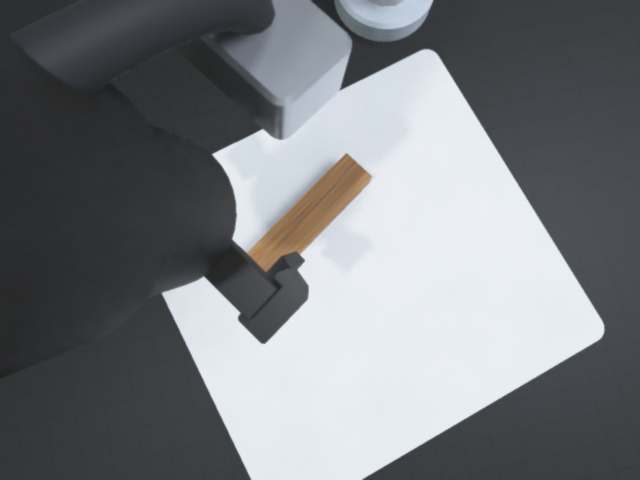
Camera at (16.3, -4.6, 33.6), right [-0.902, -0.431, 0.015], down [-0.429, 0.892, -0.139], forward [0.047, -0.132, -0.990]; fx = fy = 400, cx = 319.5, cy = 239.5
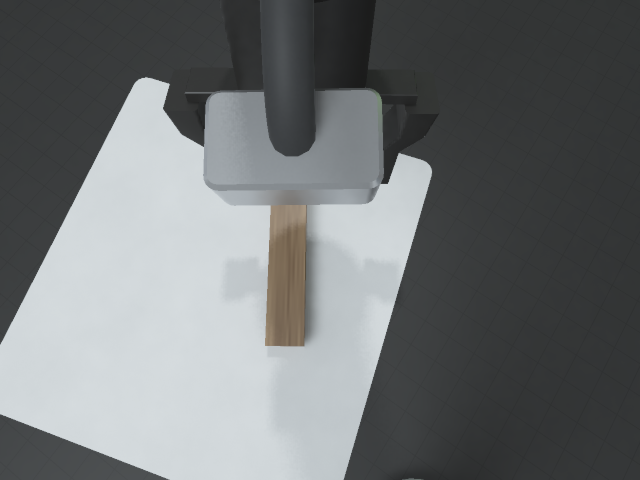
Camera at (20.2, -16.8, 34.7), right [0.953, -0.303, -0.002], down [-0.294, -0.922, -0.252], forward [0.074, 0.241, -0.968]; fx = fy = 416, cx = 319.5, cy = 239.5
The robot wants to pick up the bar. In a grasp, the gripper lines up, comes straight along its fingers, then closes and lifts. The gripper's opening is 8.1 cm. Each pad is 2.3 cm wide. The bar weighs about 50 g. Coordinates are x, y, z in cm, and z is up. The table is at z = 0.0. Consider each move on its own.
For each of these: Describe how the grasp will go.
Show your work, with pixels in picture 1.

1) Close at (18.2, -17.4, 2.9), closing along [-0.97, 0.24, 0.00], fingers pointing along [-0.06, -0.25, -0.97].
Open fingertips: (323, 110) and (402, 172)
Their height above the table: 2.9 cm
Way in: clear.
Between the pads: nothing. They close 1.8 cm to the side of it.
Answer: The fingers miss it, and close on air.

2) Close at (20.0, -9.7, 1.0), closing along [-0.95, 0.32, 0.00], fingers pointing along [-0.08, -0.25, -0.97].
Open fingertips: (266, 187) and (336, 254)
Their height above the table: 1.0 cm
Way in: clear.
The fingers overlap it by 1.4 cm from their tips.
Width at the pads: 2.9 cm
Once gripped, the pads press on it head-on.
Weight: about 50 g
Center of mass: (302, 225)
The pads can hold that.
Answer: It's held firmly, and lifts cleanly.

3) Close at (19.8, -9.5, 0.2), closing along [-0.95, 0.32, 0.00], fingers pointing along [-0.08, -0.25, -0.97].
Open fingertips: (268, 192) and (336, 258)
Their height above the table: 0.2 cm
Way in: a finger hits the table at (333, 273).
Answer: A finger hits the table on the way in.

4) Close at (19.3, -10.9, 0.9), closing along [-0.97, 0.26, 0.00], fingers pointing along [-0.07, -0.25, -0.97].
Open fingertips: (278, 181) and (352, 243)
Their height above the table: 0.9 cm
Way in: clear.
The fingers overlap it by 1.6 cm from their tips.
Width at the pads: 2.9 cm
Once gripped, the pads press on it head-on.
Weight: about 50 g
Center of mass: (302, 225)
The pads can hold that.
Answer: It's held firmly, and lifts cleanly.

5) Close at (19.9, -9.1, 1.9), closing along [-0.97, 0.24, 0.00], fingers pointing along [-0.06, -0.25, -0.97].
Open fingertips: (260, 194) and (337, 257)
Their height above the table: 1.9 cm
Way in: clear.
The fingers overlap it by 0.5 cm from their tips.
Width at the pads: 2.9 cm
Once gripped, the pads press on it about 10° from head-on.
Weight: about 50 g
Center of mass: (302, 225)
The pads can hold that.
Answer: It's held firmly, and lifts cleanly.

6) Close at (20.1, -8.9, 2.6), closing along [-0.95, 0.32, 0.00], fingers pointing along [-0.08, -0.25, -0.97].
Open fingertips: (258, 189) and (331, 260)
Their height above the table: 2.6 cm
Way in: clear.
Between the pads: nothing. They close 0.2 cm short of it.
Answer: The fingers miss it, and close on air.
